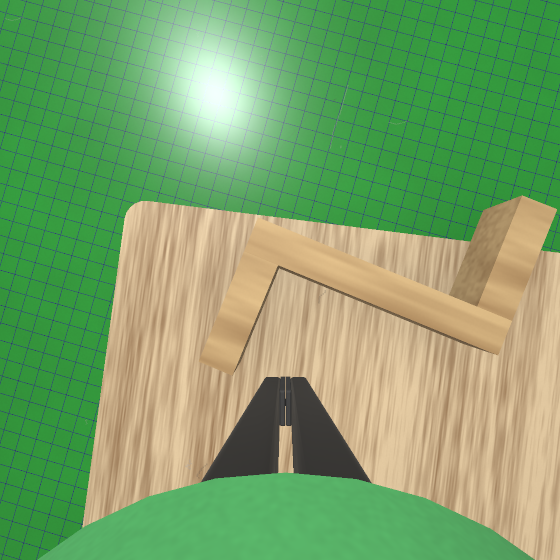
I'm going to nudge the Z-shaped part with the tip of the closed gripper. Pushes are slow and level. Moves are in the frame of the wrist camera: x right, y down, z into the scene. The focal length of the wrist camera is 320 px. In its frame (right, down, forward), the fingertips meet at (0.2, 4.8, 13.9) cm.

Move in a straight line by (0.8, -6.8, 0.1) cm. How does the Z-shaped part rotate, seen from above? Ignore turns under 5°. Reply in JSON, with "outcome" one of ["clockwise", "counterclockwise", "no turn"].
{"outcome": "clockwise"}
